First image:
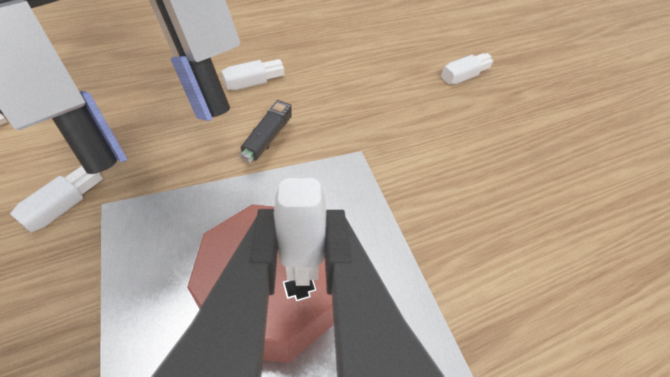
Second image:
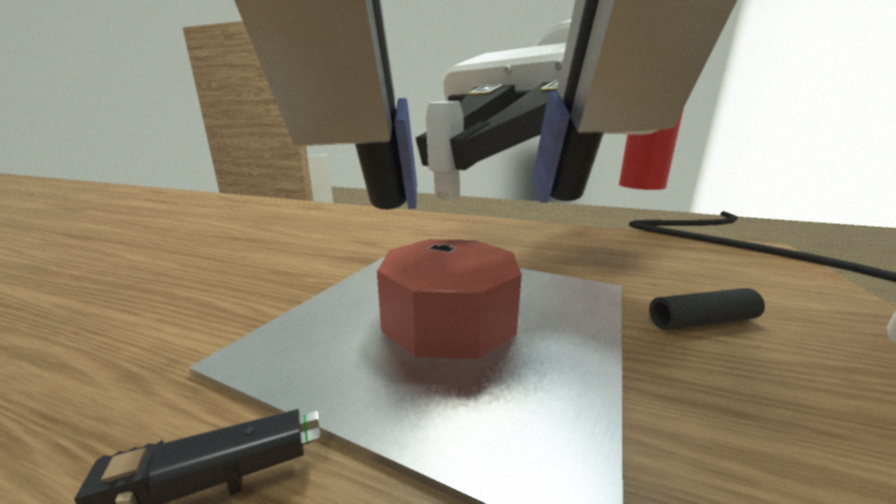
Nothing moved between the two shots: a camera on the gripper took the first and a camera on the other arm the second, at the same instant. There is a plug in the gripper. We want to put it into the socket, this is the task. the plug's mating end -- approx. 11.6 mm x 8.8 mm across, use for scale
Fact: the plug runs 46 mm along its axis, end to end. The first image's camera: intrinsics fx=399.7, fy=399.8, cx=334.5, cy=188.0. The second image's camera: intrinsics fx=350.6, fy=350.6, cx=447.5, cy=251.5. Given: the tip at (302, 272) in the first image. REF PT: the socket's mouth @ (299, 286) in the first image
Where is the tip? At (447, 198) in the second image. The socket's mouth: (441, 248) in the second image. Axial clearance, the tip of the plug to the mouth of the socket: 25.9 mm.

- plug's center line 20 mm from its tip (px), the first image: (301, 242)
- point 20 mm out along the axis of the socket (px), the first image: (299, 265)
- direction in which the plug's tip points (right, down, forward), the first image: [-0.04, 0.68, 0.74]
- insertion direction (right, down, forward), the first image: [-0.07, 0.60, 0.79]
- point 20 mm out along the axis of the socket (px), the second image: (441, 211)
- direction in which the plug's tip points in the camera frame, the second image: [0.03, 0.90, 0.43]
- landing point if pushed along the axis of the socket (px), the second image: (447, 245)
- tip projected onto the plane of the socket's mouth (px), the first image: (302, 298)

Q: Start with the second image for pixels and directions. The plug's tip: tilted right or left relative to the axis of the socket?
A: right

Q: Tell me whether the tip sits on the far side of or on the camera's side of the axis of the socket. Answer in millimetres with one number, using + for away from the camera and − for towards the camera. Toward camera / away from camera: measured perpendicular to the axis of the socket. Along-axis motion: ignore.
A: 5

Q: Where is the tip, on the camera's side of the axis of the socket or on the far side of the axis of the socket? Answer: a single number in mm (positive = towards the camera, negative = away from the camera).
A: -5

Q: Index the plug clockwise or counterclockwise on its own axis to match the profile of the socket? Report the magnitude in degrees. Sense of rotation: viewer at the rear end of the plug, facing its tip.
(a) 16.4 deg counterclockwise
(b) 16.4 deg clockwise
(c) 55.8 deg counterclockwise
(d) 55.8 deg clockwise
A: a

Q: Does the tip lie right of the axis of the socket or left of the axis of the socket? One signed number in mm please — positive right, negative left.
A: 3

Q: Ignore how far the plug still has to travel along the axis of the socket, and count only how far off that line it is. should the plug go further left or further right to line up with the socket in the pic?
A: further left

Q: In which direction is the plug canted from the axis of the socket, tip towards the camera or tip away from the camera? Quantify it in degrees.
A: 5.2 deg away
